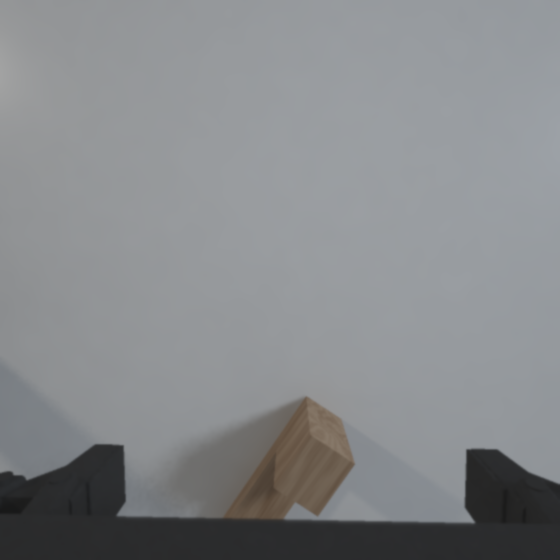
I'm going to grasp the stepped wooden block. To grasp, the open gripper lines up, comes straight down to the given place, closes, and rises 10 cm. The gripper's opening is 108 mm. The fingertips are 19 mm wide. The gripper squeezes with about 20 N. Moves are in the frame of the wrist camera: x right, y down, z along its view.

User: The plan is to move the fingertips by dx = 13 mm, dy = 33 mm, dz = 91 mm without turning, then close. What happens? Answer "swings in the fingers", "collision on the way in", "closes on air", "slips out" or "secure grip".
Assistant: secure grip

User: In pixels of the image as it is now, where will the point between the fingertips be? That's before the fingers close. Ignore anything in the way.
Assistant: [310, 446]

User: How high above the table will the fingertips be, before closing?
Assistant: 22 mm

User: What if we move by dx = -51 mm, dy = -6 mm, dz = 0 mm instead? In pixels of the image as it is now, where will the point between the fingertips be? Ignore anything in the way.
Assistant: [131, 457]

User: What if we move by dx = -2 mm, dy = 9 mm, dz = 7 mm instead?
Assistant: [284, 490]

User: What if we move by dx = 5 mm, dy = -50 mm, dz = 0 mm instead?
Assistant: [306, 320]
